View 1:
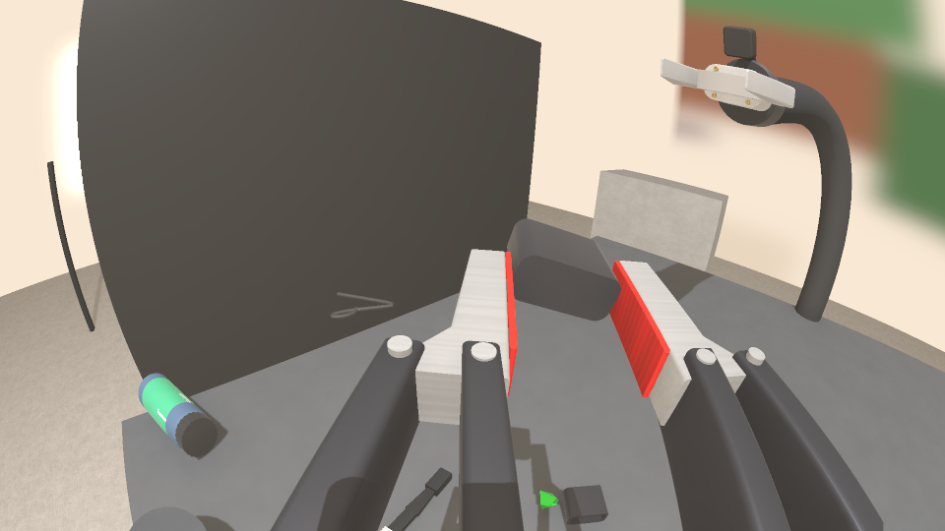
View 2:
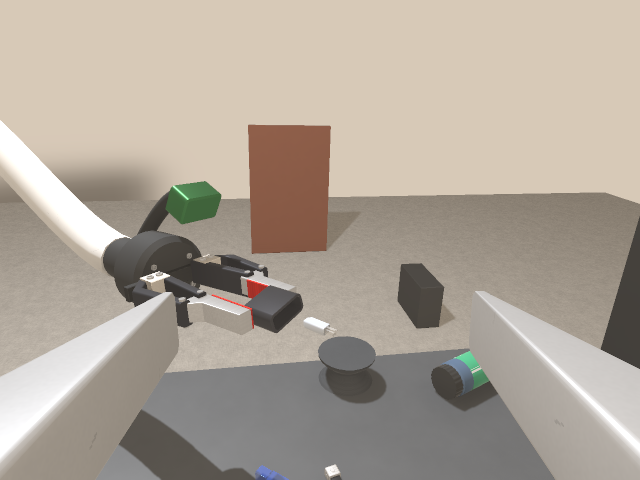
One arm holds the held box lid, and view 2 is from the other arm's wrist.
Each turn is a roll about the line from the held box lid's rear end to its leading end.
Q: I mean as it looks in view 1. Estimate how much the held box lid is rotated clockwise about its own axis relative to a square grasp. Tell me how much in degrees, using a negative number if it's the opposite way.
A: 14
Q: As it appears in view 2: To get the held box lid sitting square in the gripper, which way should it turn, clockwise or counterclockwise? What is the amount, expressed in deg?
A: 14 degrees clockwise
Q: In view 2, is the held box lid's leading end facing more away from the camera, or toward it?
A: toward
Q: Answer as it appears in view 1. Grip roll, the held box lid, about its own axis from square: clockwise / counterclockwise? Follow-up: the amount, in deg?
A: 14 degrees clockwise
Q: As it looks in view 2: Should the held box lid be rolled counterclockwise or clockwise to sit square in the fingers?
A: clockwise
